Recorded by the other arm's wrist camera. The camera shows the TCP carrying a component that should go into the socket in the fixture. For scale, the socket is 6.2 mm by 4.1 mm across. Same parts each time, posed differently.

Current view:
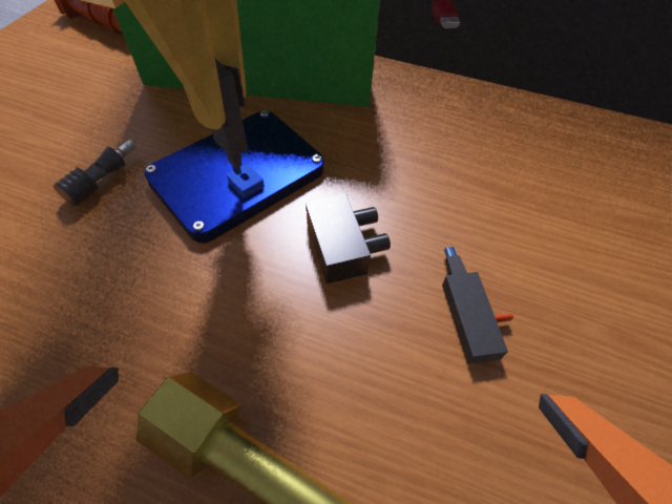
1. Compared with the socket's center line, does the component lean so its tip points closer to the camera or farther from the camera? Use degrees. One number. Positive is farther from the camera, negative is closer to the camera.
0
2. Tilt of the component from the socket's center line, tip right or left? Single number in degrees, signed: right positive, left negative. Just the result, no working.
0
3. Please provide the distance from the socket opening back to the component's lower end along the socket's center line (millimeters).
8 mm

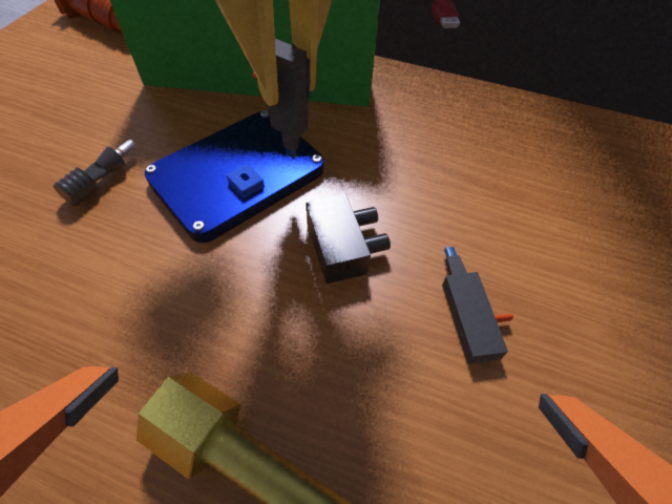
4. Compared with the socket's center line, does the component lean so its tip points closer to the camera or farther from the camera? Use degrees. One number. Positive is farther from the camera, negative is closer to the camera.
+1
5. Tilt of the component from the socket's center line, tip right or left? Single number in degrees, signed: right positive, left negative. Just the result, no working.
-1
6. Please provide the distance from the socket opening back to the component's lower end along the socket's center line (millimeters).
12 mm

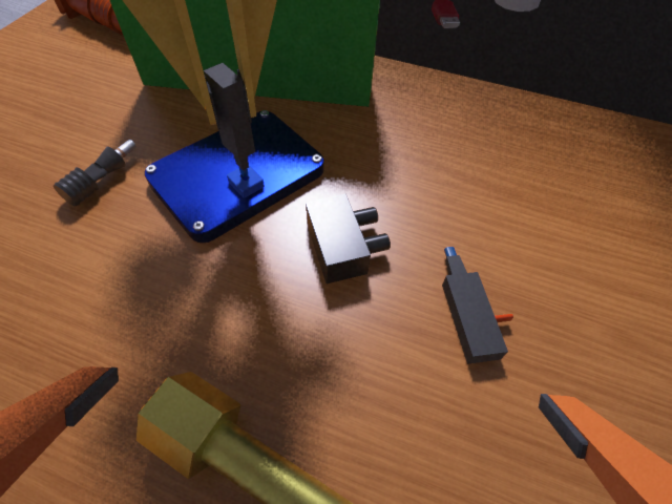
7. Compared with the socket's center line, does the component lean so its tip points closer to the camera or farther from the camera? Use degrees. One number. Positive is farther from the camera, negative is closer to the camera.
0
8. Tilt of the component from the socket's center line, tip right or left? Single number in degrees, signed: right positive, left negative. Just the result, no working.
0
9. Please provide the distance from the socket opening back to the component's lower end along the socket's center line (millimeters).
2 mm

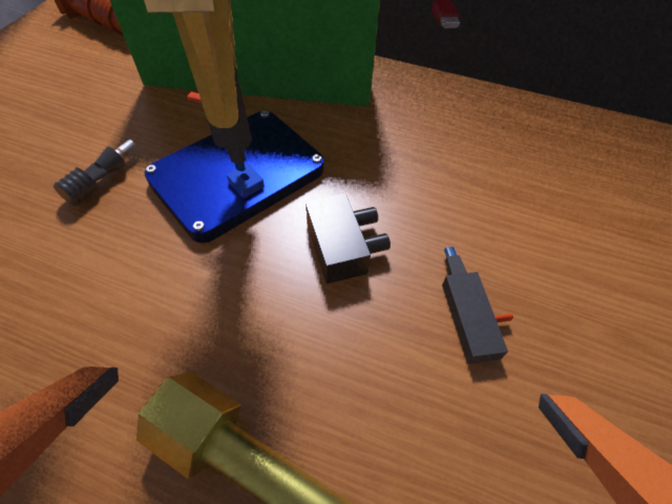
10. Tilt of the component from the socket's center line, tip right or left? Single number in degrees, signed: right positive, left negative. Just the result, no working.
+2
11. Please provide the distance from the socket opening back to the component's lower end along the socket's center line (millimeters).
4 mm
